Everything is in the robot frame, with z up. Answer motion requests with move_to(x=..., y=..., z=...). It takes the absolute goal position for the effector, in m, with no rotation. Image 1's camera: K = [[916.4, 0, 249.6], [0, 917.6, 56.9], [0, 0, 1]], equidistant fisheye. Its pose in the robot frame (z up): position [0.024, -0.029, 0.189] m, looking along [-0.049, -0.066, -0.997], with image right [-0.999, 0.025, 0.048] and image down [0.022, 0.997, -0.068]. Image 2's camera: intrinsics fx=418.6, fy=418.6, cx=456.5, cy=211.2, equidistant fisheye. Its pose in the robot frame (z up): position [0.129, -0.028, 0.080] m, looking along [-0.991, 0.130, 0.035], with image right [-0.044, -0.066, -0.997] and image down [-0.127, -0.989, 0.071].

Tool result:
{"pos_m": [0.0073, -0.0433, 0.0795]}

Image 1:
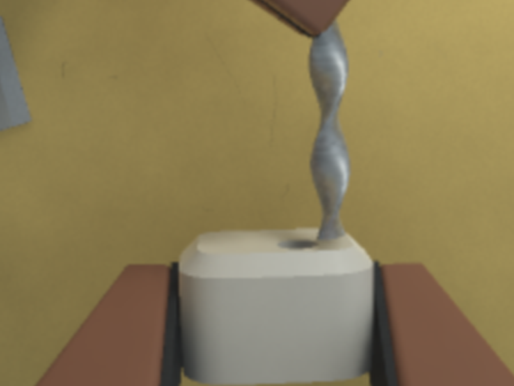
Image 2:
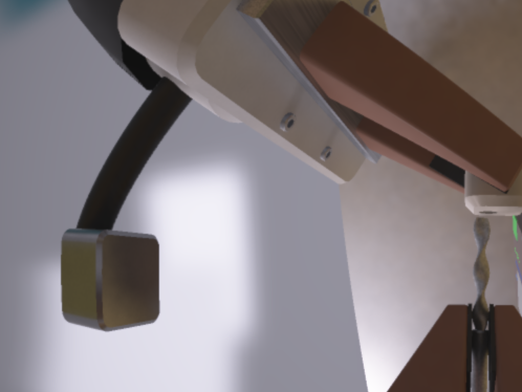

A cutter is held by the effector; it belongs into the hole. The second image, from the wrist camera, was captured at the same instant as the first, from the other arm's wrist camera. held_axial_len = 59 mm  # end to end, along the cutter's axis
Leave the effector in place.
move_to(x=0.0073, y=-0.0433, z=0.0795)
